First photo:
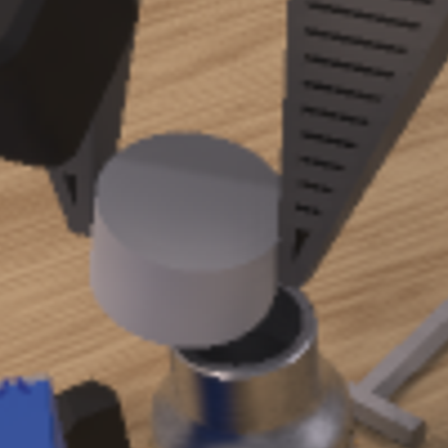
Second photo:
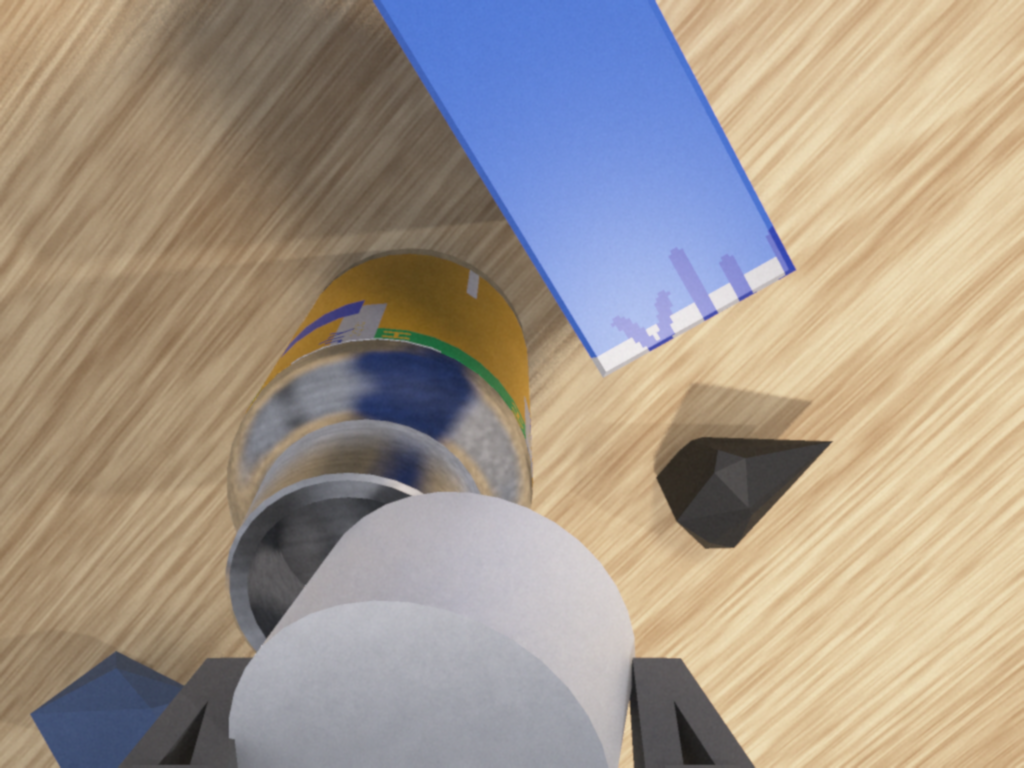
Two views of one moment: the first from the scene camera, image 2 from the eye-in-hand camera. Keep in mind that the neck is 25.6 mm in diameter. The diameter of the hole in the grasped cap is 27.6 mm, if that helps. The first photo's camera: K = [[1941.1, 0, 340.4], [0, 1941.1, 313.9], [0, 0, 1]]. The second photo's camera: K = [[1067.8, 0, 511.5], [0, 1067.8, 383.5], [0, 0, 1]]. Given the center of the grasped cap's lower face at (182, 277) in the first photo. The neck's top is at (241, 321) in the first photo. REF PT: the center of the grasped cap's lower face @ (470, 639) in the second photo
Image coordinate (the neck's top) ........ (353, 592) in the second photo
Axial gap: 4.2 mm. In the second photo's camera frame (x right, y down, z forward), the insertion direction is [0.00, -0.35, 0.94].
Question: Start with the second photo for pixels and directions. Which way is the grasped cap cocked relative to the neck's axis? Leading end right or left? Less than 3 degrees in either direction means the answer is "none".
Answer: Right

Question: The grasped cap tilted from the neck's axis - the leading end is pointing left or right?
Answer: Right

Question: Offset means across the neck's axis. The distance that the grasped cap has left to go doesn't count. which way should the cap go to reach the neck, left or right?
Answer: left

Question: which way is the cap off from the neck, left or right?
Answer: right

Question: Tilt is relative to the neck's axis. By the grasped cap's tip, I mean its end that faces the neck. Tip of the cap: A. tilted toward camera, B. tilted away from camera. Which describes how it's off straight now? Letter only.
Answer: A

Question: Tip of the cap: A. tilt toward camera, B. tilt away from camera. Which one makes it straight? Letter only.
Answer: B

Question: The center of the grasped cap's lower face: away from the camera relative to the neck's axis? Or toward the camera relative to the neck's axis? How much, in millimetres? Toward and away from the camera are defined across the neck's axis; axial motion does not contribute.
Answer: 1 mm away

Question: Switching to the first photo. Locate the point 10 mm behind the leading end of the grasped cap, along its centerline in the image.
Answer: (188, 237)

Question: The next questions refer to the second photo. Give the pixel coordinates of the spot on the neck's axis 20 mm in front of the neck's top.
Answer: (319, 724)

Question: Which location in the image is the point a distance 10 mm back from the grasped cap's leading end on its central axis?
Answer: (443, 704)

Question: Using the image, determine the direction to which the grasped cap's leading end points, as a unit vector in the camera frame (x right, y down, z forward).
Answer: [0.20, -0.34, 0.92]

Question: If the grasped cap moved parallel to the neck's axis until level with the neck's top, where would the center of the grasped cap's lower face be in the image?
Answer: (472, 615)

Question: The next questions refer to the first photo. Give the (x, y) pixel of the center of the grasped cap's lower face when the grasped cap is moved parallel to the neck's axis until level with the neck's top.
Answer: (185, 295)

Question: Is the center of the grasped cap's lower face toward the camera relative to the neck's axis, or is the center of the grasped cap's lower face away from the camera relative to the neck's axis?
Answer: Away

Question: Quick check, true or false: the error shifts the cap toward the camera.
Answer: False
